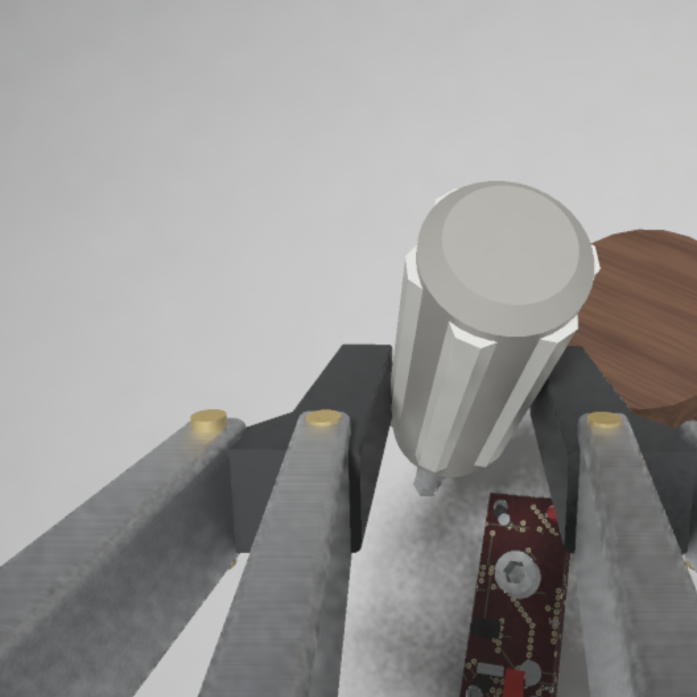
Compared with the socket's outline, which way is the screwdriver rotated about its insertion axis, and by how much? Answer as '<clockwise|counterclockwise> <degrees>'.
counterclockwise 10

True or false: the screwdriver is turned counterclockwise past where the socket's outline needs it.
True

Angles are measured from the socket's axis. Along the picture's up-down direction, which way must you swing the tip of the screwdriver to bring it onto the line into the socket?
Downward

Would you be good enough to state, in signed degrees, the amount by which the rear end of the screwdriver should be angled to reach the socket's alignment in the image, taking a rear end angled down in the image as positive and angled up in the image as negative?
-2°

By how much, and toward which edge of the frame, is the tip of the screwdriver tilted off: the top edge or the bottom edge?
2° toward the top edge

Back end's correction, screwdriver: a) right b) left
b

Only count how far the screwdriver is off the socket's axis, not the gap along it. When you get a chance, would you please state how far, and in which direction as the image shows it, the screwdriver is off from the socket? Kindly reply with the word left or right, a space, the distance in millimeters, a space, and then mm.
left 10.1 mm

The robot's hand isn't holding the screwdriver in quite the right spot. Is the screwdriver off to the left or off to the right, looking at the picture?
It's off to the left.

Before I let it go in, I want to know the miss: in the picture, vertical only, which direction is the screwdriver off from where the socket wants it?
Up

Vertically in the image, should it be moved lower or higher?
Lower
